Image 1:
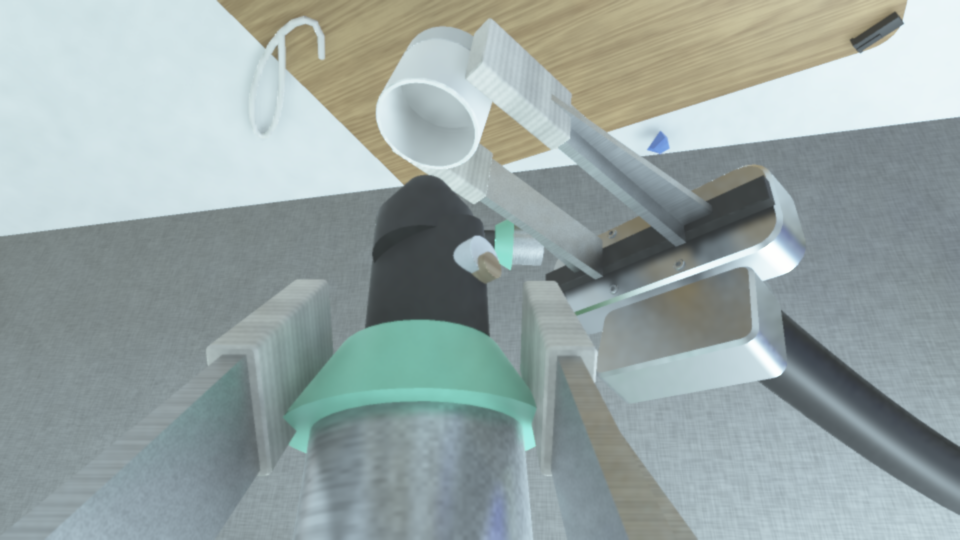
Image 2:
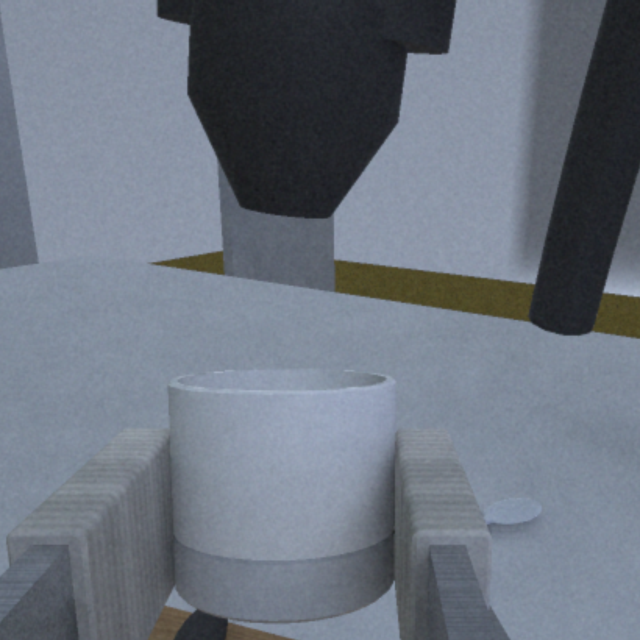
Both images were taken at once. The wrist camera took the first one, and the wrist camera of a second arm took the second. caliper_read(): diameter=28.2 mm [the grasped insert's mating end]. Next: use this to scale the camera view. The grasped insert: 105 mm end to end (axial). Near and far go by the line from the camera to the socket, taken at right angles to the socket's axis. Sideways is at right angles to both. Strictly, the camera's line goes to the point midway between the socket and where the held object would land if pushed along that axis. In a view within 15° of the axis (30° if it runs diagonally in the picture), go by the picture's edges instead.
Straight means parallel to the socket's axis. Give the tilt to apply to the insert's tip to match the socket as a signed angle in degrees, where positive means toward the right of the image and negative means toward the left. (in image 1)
+14°

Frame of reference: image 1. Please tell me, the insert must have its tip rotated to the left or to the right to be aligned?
To the right.

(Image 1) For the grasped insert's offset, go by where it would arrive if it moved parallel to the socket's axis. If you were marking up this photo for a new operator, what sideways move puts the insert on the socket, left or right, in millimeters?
Left, 7.3 mm

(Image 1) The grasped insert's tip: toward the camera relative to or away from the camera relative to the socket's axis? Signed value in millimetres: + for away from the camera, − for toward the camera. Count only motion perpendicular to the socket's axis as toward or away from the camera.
1.1

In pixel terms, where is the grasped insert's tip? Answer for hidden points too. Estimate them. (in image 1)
[427, 190]

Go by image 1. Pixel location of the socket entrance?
[427, 127]

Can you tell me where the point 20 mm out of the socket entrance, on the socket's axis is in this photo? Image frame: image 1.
[409, 167]

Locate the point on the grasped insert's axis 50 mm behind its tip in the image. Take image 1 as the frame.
[422, 340]

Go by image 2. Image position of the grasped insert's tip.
[285, 210]

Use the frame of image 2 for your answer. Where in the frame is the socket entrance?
[283, 378]

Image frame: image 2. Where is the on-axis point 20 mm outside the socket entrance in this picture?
[281, 246]

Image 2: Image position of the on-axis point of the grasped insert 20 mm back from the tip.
[299, 54]

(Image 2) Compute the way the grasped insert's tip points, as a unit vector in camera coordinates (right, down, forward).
[-0.12, 0.92, 0.36]

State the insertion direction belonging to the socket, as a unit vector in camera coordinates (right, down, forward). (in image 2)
[0.00, 0.99, 0.15]

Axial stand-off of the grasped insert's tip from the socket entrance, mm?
24.4 mm

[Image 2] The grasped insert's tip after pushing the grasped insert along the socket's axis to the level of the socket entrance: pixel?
[287, 383]

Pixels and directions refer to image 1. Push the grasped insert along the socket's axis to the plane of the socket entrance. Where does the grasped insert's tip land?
[446, 139]

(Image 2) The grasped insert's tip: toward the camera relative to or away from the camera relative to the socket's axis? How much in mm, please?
Toward, 7.4 mm

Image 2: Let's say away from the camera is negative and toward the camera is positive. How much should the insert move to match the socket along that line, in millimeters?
-7.4 mm
